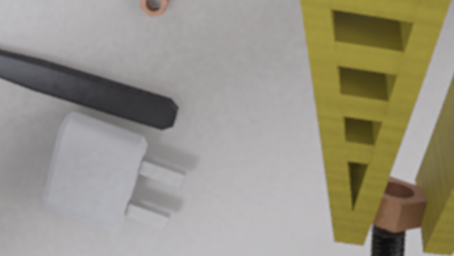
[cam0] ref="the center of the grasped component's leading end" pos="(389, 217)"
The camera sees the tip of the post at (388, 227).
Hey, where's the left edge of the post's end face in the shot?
(371, 226)

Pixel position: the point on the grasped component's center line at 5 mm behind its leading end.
(396, 190)

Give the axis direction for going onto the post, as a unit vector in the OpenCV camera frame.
[0.03, 0.92, 0.40]

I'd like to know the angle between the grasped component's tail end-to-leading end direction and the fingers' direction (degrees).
22 degrees

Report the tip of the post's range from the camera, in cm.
12.1 cm

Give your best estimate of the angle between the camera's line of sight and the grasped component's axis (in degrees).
66 degrees

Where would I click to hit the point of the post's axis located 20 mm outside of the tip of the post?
(393, 112)

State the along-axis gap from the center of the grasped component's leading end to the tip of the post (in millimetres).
1.7 mm

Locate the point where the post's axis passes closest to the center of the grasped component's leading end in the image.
(389, 218)

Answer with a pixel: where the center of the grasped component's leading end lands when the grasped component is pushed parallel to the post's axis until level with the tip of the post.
(388, 227)

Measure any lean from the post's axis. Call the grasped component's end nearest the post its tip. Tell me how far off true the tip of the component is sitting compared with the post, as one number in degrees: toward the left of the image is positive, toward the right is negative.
10°

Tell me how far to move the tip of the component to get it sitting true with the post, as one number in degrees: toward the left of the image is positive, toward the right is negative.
-10°

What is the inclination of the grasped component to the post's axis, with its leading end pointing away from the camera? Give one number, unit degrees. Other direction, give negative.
-3
